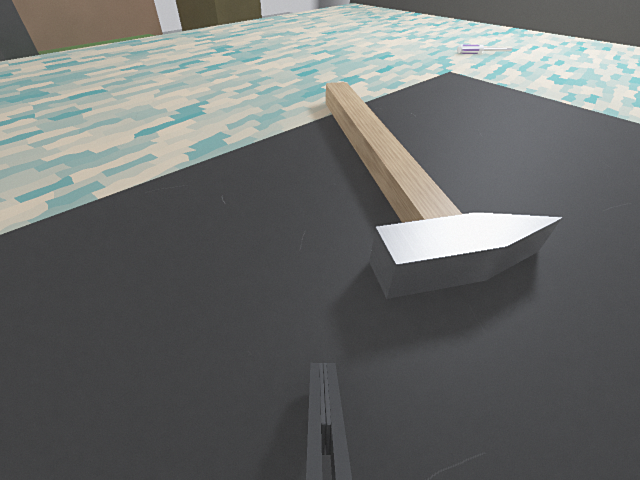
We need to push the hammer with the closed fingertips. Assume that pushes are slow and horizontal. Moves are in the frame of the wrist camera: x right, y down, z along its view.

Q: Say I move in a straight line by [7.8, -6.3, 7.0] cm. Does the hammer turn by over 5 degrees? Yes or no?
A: No
